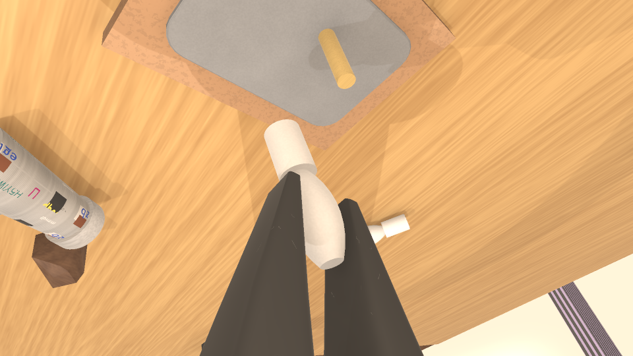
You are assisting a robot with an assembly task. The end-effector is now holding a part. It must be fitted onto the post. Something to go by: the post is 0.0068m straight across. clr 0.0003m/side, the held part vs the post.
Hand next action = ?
Tilt the part's rear end 4° to the left and 5° toward the viewer, pivoting on its leading end. Move the part 27.3 mm to the right and 4.5 mm toward the viewer. Then guide it straight on.
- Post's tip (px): (346, 81)
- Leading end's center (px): (281, 131)
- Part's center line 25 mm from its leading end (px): (303, 189)
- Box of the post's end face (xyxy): [337, 73, 355, 88]
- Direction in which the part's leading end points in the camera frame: [-0.33, -0.80, 0.50]
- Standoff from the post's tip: 7.9 mm
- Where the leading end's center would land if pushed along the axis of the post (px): (277, 116)
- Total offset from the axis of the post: 27.7 mm
